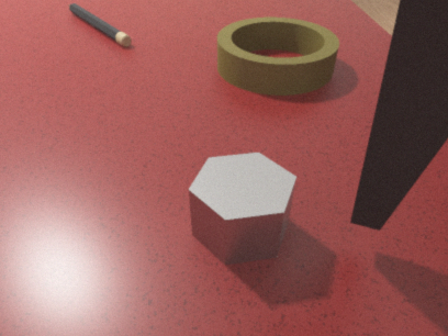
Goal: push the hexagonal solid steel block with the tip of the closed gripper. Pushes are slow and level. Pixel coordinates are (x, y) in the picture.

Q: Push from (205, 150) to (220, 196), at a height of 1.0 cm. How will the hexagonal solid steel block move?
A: It slides, and turns counterclockwise by about 15° (seen from above).
